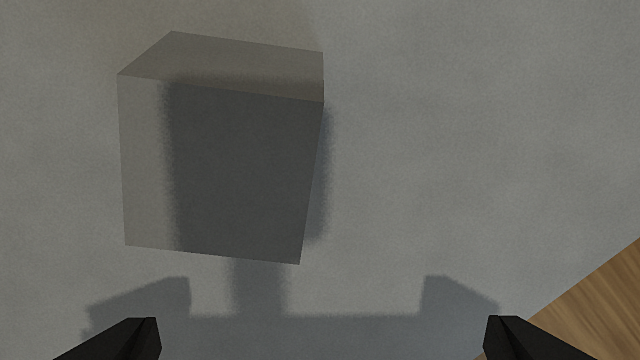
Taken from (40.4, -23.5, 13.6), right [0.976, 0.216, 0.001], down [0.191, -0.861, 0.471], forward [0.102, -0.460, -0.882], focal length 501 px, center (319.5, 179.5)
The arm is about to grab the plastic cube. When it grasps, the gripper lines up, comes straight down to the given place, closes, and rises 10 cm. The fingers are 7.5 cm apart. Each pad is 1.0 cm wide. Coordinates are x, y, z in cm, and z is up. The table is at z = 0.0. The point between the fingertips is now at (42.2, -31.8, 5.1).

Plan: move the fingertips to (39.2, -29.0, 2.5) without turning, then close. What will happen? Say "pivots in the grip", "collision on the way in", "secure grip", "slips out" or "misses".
secure grip
